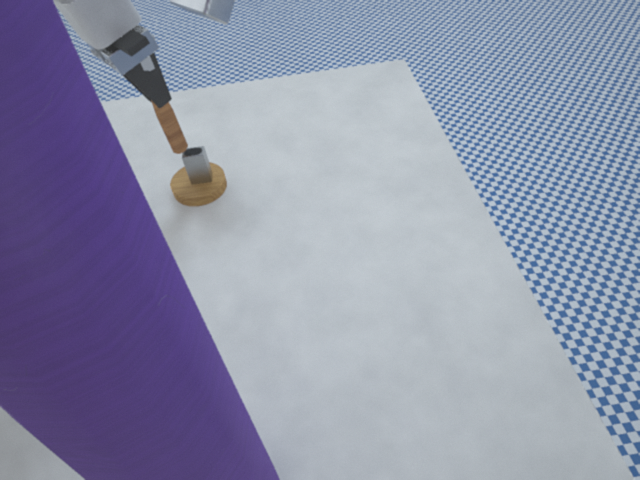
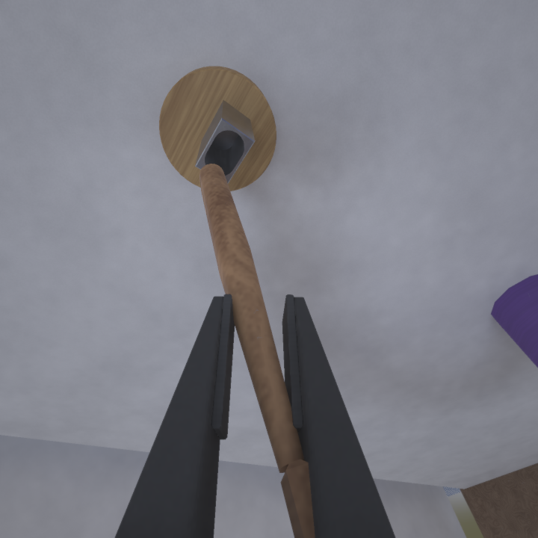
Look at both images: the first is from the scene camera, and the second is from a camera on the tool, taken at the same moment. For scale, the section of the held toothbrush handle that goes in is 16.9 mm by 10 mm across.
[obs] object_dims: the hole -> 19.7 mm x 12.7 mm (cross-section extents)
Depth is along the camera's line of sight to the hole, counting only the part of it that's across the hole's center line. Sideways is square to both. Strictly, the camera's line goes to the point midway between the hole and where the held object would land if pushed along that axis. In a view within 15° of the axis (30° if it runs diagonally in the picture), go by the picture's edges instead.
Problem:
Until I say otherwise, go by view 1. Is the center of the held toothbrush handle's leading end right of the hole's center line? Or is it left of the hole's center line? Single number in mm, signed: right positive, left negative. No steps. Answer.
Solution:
-11
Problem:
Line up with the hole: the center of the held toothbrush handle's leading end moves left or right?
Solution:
Right
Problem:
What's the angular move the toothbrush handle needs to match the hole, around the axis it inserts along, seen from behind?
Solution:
34 degrees clockwise
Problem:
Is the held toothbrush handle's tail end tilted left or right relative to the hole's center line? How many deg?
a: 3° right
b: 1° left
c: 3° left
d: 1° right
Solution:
c
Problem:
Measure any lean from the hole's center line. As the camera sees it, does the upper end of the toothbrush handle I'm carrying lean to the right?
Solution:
No
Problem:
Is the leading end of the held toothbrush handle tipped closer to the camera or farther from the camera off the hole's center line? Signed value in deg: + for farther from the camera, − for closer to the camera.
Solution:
12
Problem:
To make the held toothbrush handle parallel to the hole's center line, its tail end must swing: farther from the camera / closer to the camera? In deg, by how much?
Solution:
12° farther
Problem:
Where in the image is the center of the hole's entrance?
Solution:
(192, 151)
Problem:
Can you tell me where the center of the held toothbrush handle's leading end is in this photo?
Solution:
(181, 150)
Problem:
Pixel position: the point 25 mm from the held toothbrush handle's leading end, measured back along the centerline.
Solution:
(174, 134)
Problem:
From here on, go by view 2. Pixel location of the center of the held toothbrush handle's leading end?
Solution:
(211, 178)
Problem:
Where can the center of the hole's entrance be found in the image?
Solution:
(224, 154)
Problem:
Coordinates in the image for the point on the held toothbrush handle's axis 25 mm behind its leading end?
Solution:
(220, 212)
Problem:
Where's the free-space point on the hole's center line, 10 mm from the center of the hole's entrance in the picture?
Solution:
(224, 162)
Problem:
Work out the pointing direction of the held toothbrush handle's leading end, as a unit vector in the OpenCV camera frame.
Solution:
[-0.27, -0.70, 0.67]
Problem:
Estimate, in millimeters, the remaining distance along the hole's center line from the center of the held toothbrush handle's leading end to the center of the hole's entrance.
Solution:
3 mm
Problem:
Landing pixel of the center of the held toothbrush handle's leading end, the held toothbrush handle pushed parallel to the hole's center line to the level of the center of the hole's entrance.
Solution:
(211, 175)
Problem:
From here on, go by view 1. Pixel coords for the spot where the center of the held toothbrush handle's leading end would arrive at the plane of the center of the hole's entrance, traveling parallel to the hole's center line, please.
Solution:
(182, 153)
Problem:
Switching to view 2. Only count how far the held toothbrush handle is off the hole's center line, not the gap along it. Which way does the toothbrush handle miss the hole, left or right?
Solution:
left
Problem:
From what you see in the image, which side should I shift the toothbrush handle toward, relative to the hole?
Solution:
The right
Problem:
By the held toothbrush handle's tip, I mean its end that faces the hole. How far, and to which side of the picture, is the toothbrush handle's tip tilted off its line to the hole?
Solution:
11° to the left
